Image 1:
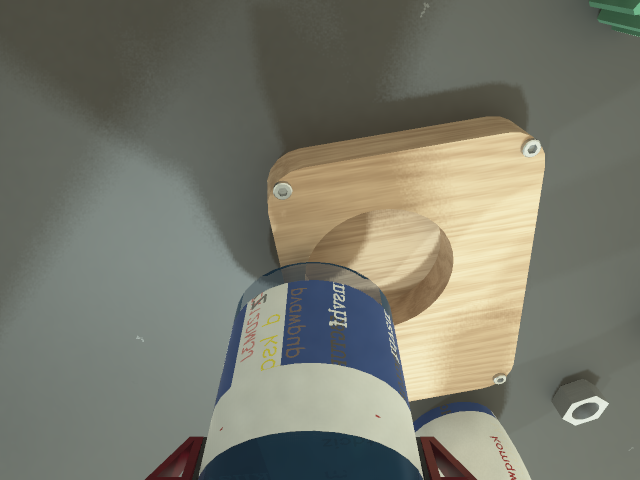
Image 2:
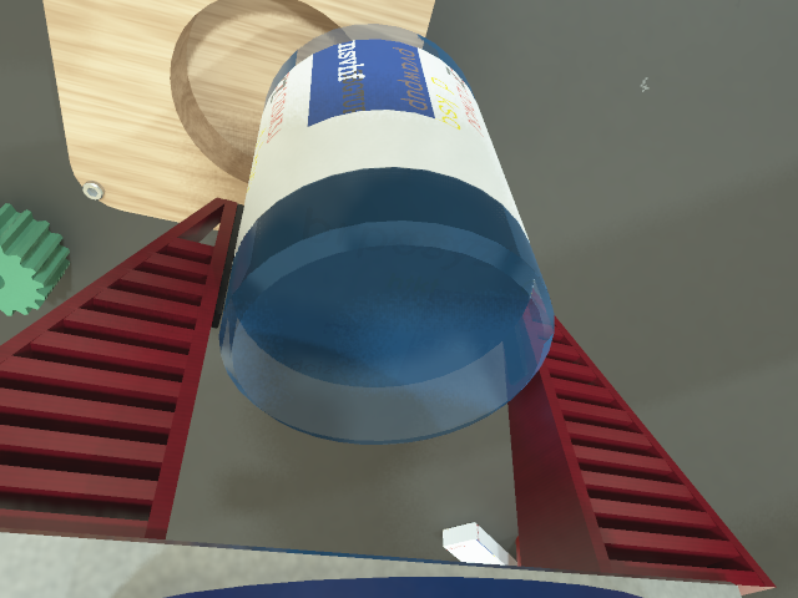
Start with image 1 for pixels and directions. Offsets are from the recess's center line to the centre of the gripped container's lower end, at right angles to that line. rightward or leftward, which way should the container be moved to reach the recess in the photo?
rightward

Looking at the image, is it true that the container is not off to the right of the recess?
Yes

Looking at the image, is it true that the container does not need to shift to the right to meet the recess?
No

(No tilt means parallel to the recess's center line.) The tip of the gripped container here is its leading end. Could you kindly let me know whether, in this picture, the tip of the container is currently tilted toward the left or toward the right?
The tip is tilted toward the right.

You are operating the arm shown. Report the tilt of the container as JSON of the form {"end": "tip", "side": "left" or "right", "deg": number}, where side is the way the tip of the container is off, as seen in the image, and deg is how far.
{"end": "tip", "side": "right", "deg": 6}

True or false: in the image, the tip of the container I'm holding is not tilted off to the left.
True

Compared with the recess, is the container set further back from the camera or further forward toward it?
Further back

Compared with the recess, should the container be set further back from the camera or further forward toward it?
Further forward

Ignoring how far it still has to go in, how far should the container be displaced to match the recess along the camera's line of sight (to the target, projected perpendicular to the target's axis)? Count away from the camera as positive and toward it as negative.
-2.6 mm
